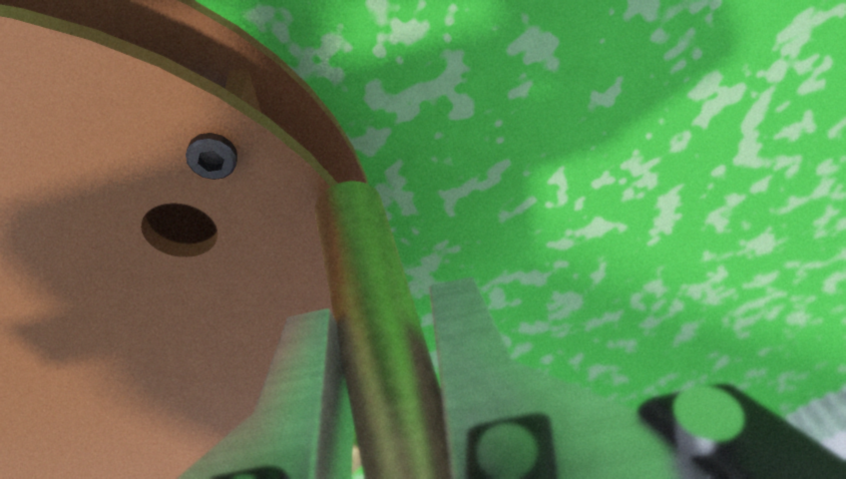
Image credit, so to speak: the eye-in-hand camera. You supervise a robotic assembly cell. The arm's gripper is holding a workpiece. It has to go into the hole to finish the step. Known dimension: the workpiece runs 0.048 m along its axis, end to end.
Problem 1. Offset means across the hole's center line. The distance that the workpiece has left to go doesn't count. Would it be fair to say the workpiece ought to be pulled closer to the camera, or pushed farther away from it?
pushed

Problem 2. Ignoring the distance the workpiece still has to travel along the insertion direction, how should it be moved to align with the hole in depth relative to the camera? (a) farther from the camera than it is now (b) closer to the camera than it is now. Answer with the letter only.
a

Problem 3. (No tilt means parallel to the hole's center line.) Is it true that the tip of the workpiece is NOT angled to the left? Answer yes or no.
no

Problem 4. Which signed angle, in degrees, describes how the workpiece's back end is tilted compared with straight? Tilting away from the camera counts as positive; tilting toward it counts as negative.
+3°

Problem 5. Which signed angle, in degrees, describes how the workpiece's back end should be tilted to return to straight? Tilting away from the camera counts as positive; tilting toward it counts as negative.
-3°

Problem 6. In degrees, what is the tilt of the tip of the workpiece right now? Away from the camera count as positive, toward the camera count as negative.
-3°

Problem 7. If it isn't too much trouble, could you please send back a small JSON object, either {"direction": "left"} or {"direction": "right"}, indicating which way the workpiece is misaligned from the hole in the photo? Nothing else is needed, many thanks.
{"direction": "right"}

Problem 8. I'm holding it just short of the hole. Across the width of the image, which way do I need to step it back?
To the left.

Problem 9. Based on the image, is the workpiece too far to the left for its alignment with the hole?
No
